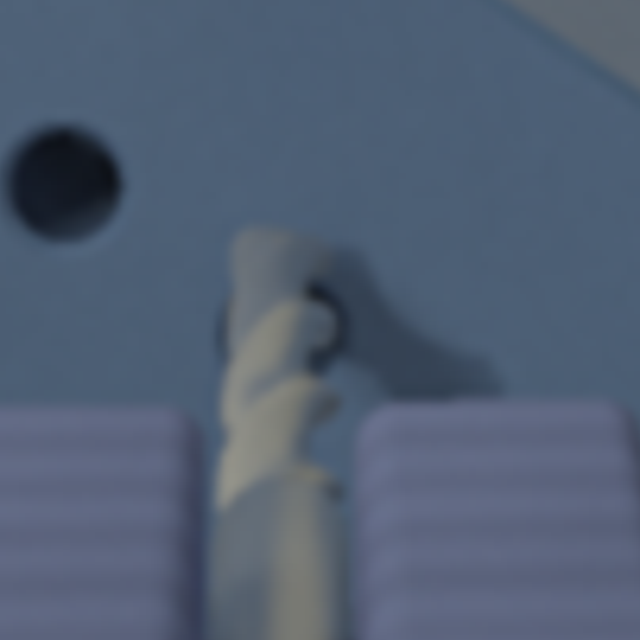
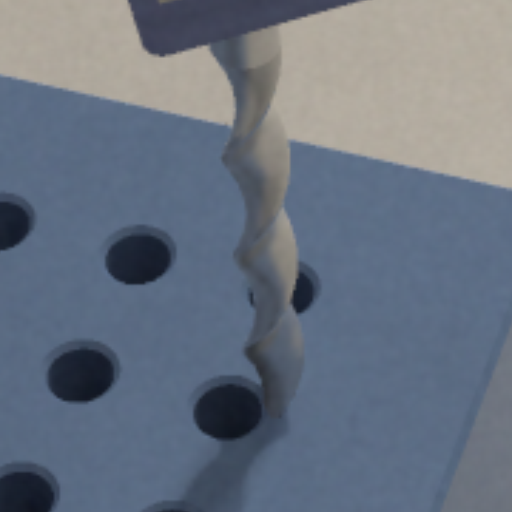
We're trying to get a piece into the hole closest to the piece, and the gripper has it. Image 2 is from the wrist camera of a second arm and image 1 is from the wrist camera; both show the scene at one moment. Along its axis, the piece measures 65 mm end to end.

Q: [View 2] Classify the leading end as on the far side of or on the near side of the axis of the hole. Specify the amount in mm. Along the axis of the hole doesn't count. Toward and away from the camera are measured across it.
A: far side, 0.5 mm
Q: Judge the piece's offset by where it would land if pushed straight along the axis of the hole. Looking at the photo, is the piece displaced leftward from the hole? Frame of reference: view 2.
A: No
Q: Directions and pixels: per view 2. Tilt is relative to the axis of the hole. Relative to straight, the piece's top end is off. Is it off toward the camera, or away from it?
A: toward
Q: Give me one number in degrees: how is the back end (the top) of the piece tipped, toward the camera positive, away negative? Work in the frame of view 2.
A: +4.5°
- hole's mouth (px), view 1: (284,337)
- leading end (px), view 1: (282,252)
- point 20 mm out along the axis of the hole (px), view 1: (237,494)
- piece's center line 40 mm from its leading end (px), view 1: (280,587)
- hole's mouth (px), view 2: (227,407)
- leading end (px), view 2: (276,392)
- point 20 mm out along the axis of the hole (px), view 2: (199,208)
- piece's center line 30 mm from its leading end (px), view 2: (250,107)
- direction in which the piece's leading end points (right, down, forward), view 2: [-0.01, 0.56, 0.83]
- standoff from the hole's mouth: 0.3 mm
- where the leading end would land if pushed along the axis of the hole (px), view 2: (277,395)
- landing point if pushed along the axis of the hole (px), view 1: (283,251)
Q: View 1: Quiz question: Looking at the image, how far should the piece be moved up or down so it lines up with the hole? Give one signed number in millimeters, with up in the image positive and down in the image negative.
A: -3.4 mm
